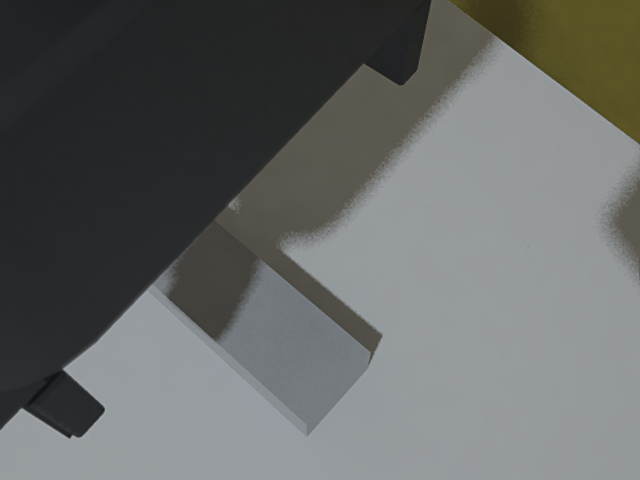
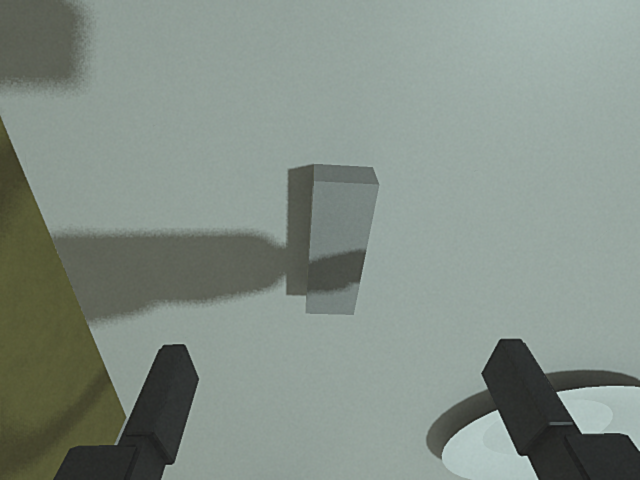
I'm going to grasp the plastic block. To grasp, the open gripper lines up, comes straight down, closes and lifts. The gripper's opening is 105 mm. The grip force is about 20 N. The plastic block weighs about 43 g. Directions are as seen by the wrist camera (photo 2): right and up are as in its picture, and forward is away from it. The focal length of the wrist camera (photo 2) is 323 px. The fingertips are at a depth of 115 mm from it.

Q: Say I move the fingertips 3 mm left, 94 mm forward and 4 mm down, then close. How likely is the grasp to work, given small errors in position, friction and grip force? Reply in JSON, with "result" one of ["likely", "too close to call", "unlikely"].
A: {"result": "unlikely"}
